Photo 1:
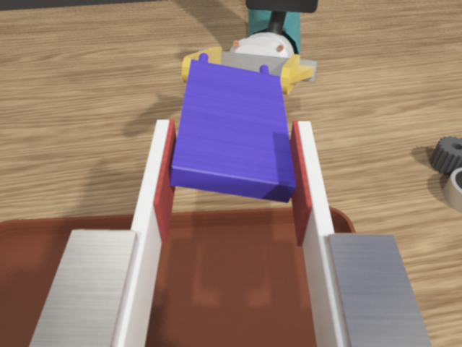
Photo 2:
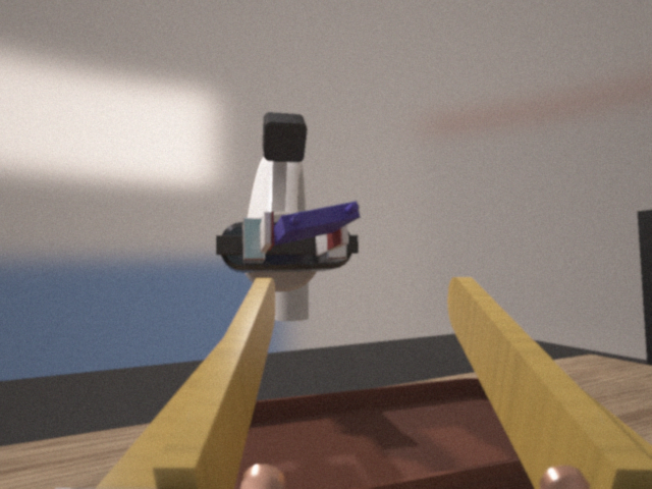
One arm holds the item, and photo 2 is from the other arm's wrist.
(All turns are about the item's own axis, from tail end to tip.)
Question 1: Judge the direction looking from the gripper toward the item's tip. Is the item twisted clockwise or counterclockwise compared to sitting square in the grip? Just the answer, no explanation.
clockwise
